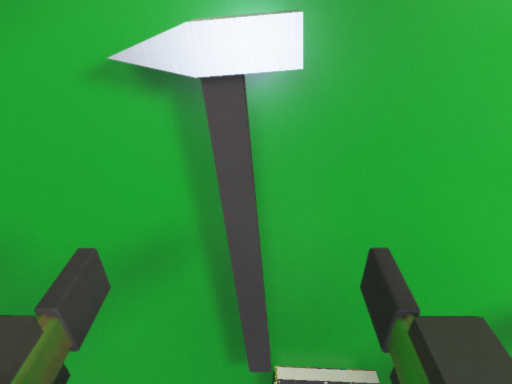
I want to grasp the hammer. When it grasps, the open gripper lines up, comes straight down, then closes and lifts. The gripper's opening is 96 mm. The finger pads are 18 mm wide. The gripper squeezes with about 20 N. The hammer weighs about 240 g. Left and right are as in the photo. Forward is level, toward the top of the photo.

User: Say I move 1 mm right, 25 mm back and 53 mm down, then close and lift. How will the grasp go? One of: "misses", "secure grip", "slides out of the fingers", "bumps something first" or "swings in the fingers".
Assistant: misses
